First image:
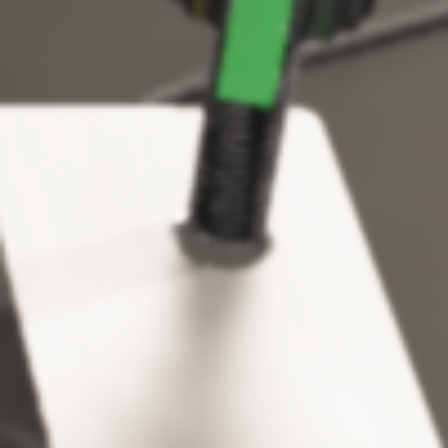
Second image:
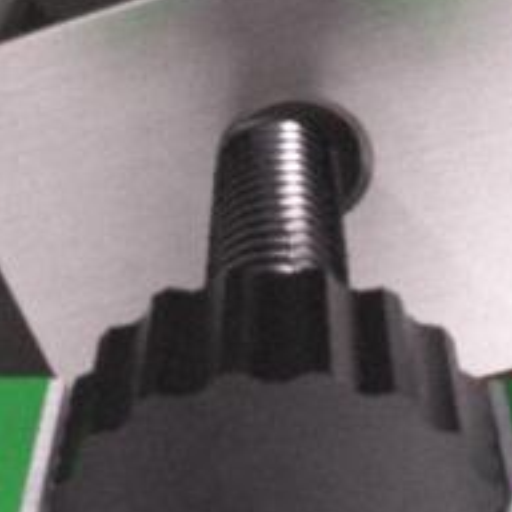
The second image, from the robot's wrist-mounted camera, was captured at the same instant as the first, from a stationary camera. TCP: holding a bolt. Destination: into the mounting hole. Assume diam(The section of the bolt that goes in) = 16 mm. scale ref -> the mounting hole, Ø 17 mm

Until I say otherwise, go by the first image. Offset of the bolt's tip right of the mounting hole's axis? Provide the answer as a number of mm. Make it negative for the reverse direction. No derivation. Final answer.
0.2
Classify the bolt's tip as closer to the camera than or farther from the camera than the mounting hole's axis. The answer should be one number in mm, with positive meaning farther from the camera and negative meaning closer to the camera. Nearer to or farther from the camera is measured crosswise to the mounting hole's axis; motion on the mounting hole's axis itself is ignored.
2.3
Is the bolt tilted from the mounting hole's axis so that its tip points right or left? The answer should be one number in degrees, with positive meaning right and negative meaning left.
0
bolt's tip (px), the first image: (225, 225)
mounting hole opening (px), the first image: (222, 238)
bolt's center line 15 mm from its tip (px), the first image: (237, 158)
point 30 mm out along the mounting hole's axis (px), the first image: (245, 103)
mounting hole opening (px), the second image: (295, 163)
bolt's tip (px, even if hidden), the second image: (276, 168)
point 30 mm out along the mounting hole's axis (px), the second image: (298, 297)
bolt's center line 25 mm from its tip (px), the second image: (276, 278)
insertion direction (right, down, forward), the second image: [0.02, -0.58, 0.82]
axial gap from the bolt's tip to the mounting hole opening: 1.6 mm
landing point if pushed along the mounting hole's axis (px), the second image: (276, 163)
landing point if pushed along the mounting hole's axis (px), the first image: (224, 232)
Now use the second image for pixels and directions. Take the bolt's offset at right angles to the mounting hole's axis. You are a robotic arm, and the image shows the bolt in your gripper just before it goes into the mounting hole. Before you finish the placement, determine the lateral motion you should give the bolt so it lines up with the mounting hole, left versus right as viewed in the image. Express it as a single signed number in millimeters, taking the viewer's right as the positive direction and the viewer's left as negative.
+2.3 mm
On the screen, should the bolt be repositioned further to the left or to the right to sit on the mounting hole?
It should be repositioned further to the right.
